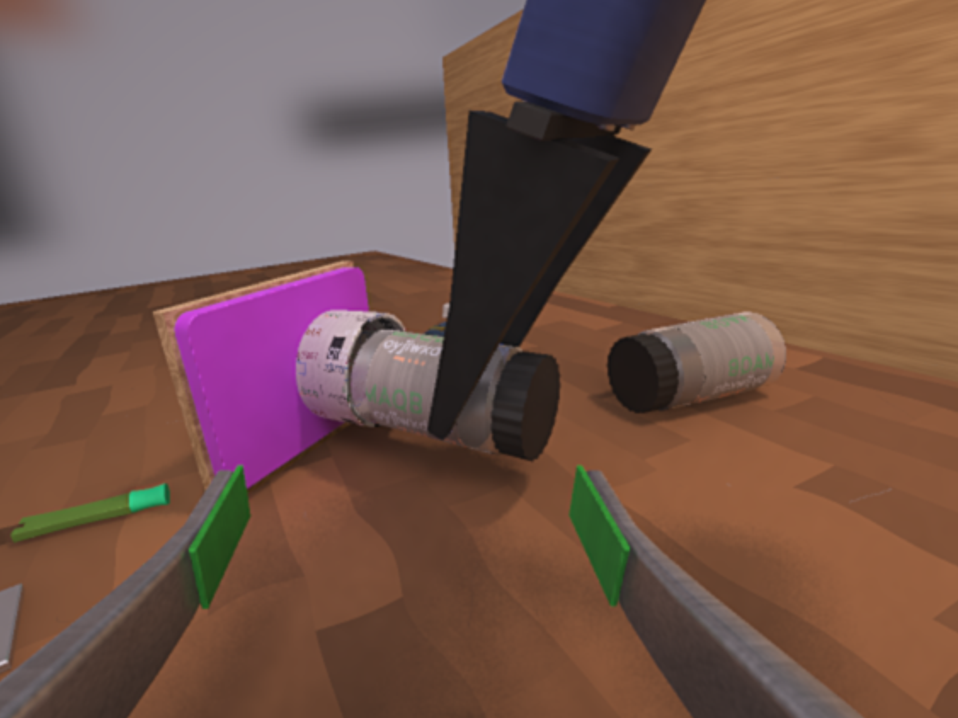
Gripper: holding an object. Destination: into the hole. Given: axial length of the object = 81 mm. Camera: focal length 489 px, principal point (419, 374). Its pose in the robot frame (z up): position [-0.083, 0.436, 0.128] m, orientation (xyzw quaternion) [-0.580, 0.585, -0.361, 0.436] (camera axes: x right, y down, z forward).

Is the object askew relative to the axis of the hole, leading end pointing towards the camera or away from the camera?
Away

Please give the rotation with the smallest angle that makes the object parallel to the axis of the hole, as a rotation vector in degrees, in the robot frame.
[-2, 1, 3]

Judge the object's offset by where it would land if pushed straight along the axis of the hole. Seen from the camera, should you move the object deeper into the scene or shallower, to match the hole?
Deeper

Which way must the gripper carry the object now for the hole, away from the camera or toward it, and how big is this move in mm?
Away from the camera, 8.8 mm.

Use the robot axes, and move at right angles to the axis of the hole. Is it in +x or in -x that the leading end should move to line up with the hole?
+x

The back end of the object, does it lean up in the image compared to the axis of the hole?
No
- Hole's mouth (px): (382, 370)
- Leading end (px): (379, 375)
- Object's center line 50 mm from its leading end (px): (471, 394)
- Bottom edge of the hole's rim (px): (374, 423)
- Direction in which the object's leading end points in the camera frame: [-0.83, -0.16, 0.53]
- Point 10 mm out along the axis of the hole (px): (398, 372)
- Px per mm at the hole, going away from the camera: 1.1
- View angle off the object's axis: 53°
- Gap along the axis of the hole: 4.7 mm
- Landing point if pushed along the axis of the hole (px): (371, 374)
